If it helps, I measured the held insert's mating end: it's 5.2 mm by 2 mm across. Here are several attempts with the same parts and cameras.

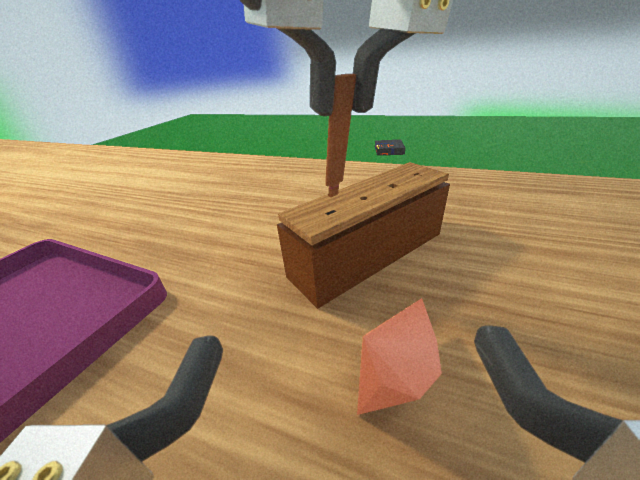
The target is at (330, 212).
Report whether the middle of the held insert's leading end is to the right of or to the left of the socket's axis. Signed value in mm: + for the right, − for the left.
1.7

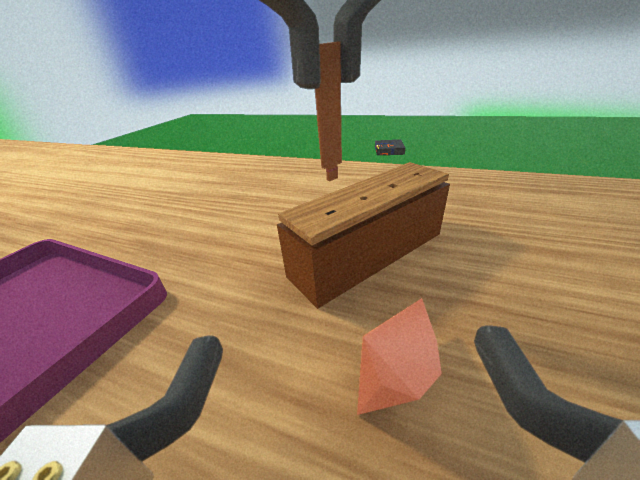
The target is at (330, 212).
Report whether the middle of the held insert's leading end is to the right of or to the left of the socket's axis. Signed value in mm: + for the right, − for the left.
1.7

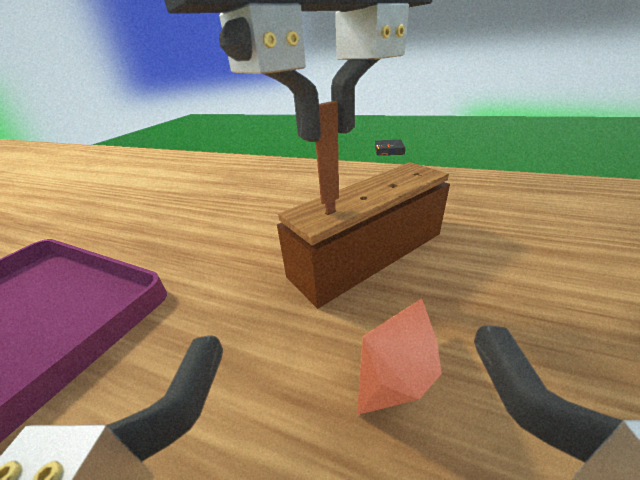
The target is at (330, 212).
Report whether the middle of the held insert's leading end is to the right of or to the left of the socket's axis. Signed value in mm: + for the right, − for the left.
0.0

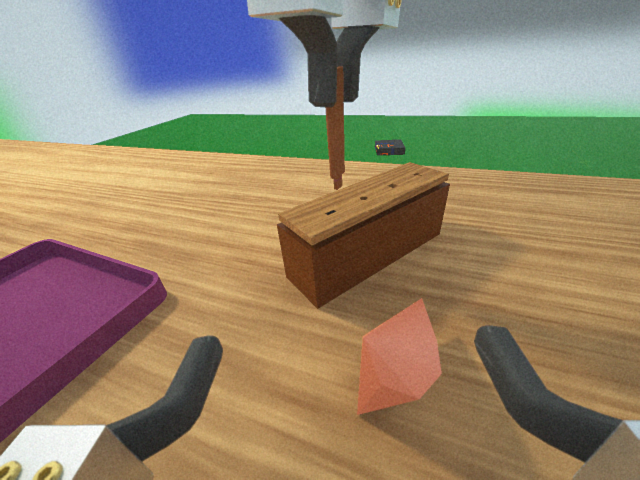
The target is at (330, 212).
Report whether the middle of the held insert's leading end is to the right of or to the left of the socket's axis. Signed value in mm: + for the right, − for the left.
4.4

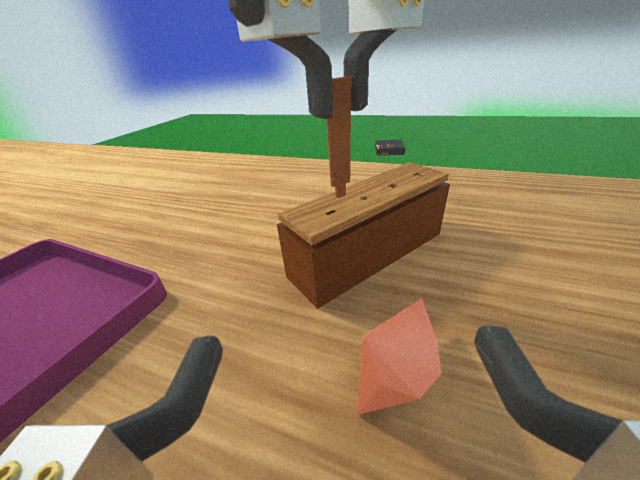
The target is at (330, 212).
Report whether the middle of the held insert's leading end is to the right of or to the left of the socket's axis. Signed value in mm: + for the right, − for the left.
5.5

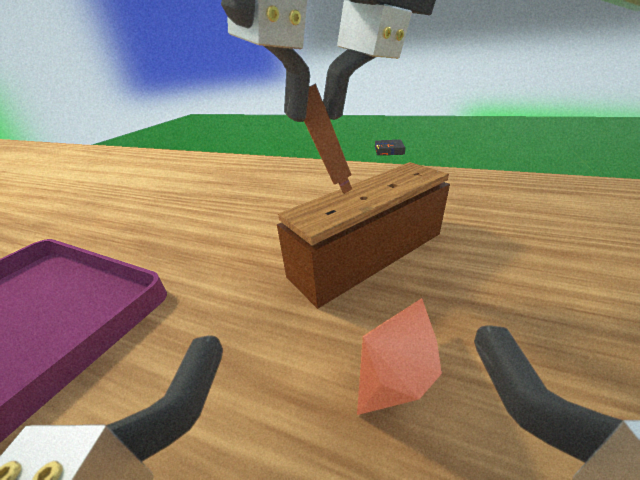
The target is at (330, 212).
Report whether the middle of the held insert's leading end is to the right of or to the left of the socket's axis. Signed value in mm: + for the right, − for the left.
9.3

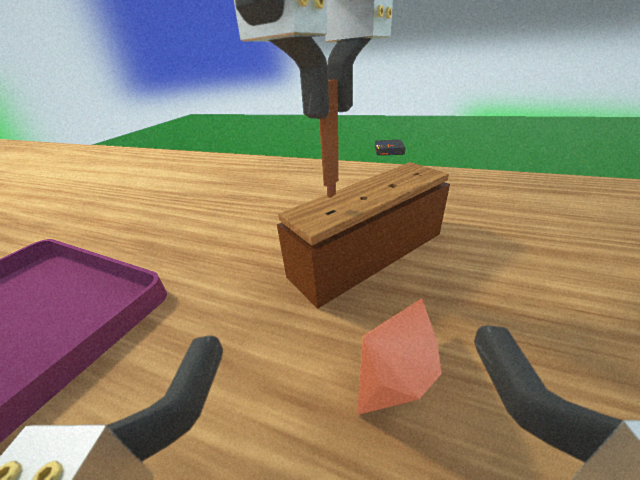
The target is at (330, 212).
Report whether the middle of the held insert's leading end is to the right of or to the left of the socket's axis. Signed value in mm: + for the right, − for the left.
1.0
